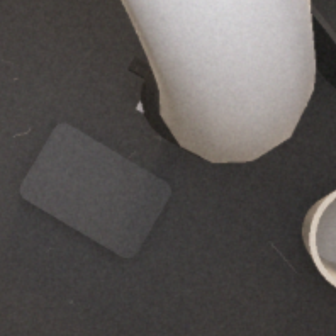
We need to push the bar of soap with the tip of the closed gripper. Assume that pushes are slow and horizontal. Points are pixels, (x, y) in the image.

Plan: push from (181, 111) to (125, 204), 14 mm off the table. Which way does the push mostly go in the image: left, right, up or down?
down

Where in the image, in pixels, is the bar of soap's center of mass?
(94, 190)

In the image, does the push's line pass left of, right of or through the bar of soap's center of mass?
Right of it

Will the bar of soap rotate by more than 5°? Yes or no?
Yes
